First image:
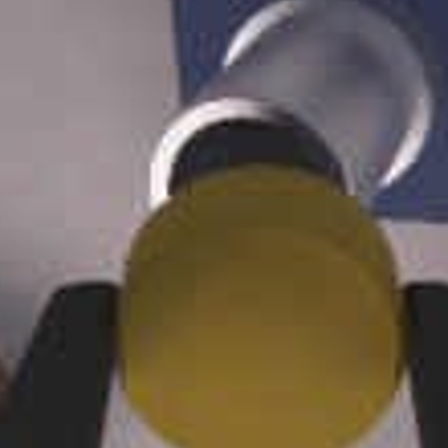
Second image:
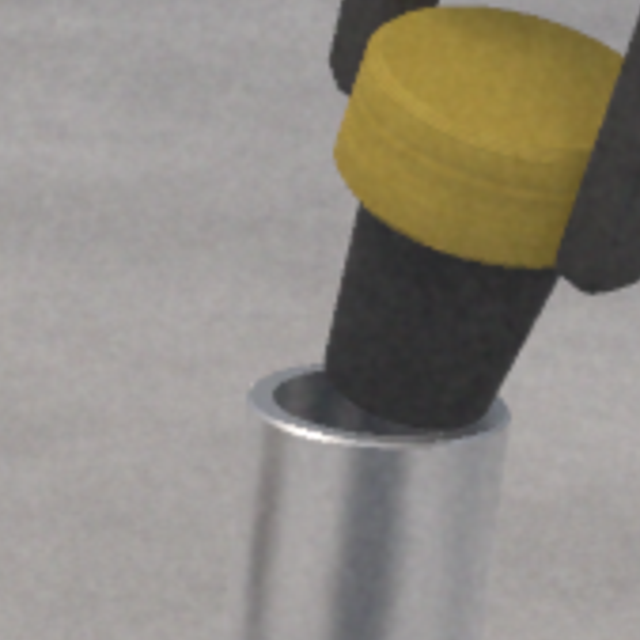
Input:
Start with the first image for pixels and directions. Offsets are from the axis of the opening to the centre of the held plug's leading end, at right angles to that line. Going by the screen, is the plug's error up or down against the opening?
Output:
The error is up on the screen.
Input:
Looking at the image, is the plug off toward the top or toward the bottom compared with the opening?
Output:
It's off toward the top of the image.
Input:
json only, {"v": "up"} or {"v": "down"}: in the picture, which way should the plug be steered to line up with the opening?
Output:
{"v": "down"}
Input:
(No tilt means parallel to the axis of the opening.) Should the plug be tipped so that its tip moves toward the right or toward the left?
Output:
Its tip should move toward the right.
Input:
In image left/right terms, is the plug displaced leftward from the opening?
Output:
No
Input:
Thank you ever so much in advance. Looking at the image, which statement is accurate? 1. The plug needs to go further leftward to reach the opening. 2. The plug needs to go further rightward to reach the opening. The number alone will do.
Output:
1
